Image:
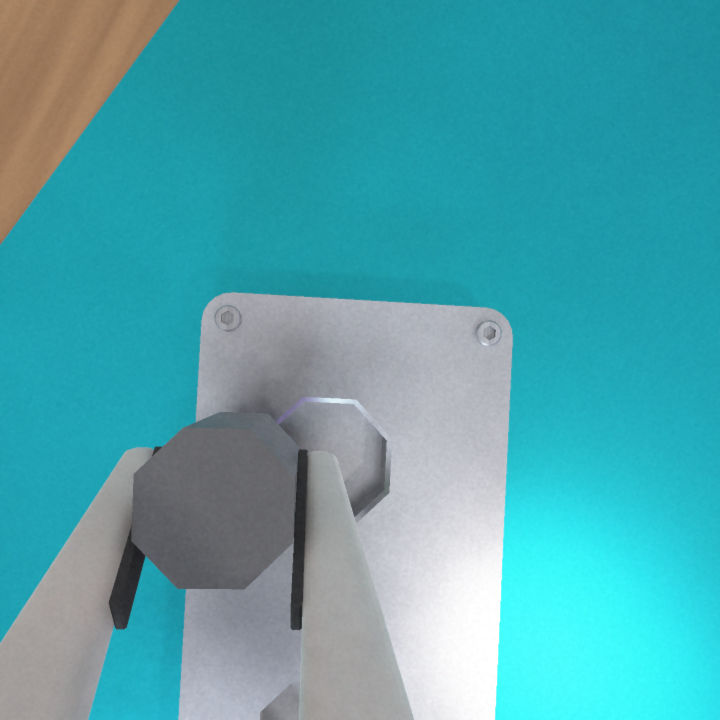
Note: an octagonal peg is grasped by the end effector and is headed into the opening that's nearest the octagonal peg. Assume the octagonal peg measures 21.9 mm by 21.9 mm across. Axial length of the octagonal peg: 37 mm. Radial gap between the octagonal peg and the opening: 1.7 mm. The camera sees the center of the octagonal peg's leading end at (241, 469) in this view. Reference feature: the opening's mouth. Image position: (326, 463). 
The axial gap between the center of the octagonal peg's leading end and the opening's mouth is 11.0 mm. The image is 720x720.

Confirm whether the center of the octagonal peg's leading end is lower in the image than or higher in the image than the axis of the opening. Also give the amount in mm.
0 mm
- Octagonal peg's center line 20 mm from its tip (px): (228, 487)
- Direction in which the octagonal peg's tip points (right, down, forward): [-0.07, 0.02, 1.00]
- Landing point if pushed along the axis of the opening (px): (247, 462)
